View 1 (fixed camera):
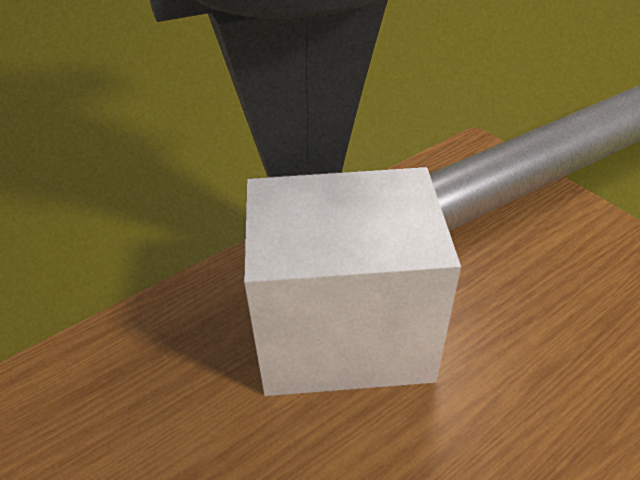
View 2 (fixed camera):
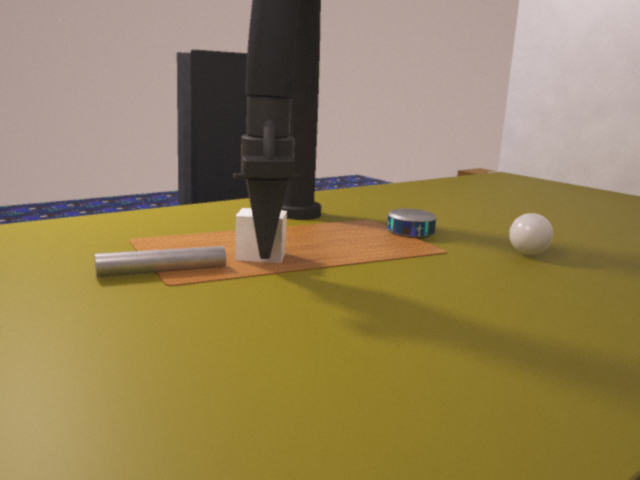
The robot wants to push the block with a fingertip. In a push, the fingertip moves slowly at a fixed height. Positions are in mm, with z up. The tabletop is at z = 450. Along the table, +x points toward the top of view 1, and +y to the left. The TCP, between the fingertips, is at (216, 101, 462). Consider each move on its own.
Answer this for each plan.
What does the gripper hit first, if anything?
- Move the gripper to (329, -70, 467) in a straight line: The steel rod
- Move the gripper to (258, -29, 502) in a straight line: The steel rod
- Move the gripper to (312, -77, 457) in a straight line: The steel rod
